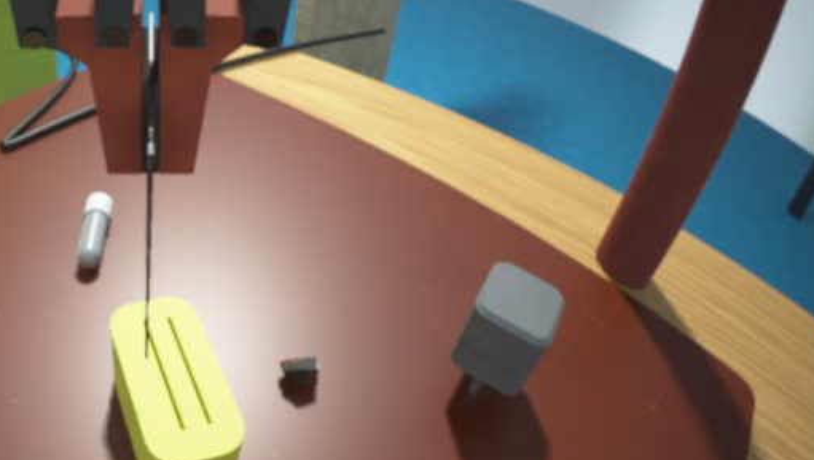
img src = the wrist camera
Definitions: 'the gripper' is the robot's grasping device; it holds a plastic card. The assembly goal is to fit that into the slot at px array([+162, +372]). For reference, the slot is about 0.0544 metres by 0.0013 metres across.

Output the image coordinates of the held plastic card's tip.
(146, 286)

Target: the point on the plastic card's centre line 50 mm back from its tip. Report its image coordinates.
(149, 180)

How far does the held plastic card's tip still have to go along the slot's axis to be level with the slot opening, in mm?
46 mm

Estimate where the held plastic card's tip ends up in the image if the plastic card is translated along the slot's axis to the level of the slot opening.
(147, 372)

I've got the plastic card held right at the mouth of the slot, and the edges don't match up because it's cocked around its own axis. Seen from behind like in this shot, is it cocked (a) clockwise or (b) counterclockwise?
a

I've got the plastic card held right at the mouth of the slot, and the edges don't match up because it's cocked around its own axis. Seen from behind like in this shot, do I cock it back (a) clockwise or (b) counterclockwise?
b

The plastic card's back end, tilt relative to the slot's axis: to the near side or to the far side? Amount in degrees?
near side, 12 deg

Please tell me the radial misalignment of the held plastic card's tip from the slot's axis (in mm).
6 mm
